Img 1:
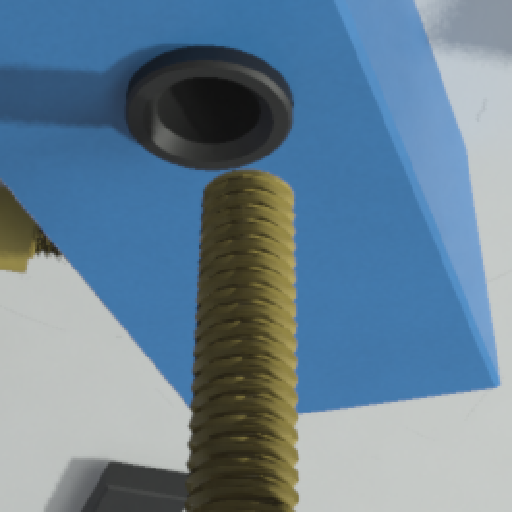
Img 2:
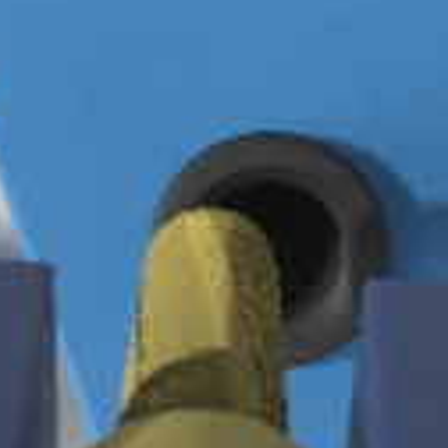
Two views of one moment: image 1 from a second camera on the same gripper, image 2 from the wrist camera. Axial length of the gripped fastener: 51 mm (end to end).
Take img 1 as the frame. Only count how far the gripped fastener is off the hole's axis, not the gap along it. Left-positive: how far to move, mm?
4 mm
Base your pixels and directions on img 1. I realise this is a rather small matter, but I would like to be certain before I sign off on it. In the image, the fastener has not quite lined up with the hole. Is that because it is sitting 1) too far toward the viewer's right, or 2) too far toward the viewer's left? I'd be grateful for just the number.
1
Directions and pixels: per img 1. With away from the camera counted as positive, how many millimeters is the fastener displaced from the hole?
1 mm
